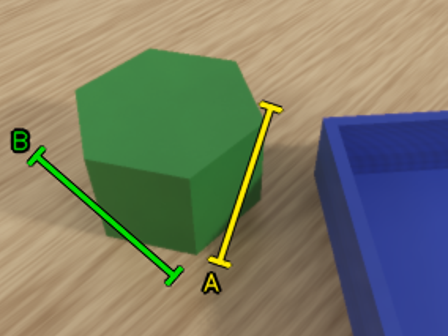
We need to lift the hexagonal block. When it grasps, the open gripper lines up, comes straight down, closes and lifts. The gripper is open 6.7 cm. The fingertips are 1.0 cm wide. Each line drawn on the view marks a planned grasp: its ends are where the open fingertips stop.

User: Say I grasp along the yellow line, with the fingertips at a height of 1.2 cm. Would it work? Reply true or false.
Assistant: false
